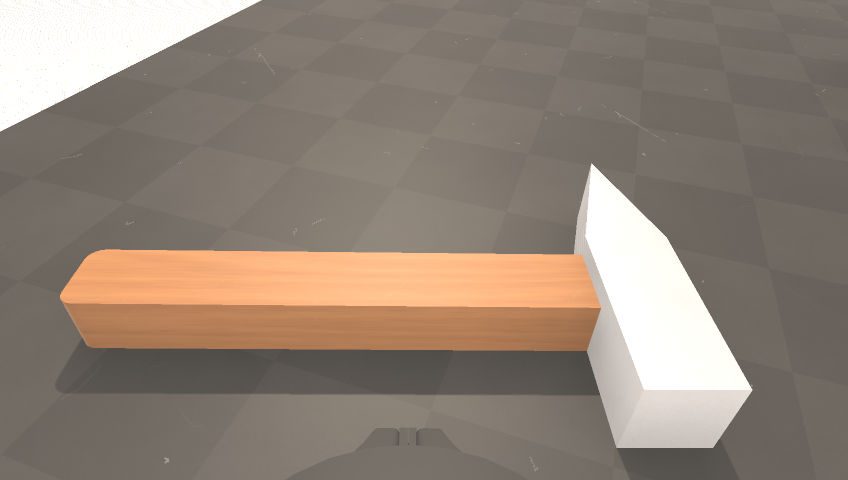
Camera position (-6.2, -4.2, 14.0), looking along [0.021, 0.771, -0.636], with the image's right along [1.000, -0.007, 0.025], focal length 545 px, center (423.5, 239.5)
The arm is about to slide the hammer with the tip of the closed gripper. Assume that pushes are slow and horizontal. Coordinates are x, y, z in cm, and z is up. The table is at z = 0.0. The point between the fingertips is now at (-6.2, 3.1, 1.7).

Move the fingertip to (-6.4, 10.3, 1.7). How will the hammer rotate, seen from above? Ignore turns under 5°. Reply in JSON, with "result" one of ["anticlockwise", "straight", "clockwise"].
{"result": "clockwise"}

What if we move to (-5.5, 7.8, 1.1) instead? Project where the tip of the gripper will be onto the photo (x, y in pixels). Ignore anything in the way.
(431, 311)
